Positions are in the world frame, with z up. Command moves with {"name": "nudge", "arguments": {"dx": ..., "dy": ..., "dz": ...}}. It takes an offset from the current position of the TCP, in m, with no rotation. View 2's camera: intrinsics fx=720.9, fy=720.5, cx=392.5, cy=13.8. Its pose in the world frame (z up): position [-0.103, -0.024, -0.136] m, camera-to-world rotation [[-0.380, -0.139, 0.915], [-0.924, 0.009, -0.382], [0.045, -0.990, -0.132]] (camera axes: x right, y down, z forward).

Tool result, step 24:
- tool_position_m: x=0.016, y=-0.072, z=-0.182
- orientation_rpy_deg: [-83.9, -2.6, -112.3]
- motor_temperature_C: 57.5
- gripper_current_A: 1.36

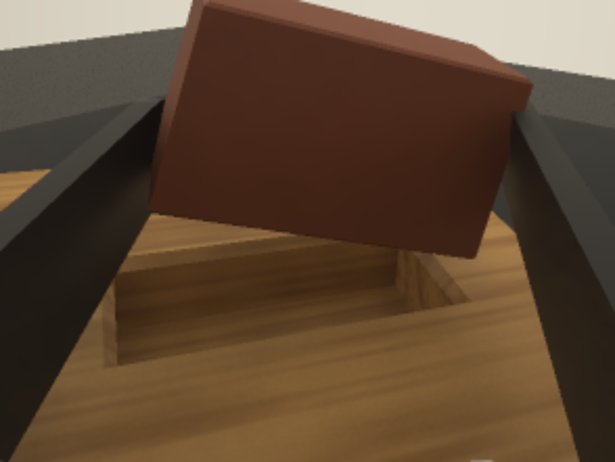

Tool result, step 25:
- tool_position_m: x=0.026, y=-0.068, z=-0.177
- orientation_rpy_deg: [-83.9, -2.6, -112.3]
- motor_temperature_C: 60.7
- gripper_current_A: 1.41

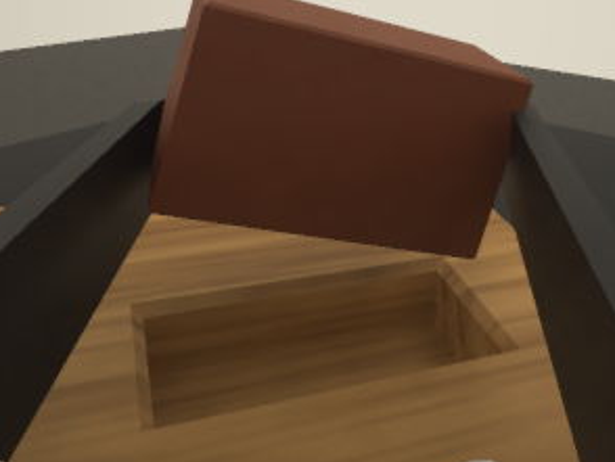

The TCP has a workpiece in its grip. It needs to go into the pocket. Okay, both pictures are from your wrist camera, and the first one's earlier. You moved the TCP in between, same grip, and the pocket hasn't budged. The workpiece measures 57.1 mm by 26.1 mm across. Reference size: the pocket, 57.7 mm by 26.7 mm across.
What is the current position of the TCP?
x=0.026, y=-0.068, z=-0.177
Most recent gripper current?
1.41 A
